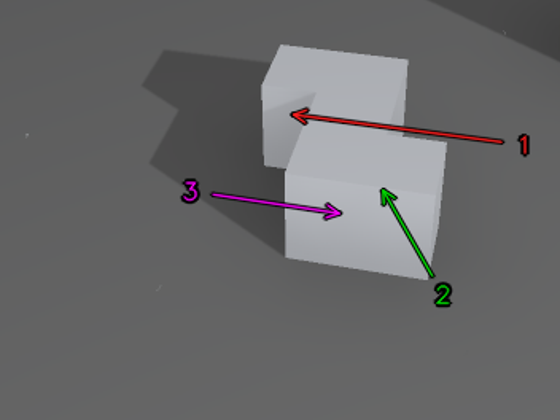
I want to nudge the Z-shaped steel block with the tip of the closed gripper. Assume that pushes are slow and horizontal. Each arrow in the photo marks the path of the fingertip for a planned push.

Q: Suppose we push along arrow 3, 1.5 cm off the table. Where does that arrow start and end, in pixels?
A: From (212, 194) to (339, 213)

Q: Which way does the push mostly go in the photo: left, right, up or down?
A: right

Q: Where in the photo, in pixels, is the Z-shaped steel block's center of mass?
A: (349, 154)

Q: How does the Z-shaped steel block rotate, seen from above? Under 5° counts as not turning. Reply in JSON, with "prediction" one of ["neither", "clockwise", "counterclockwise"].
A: {"prediction": "counterclockwise"}
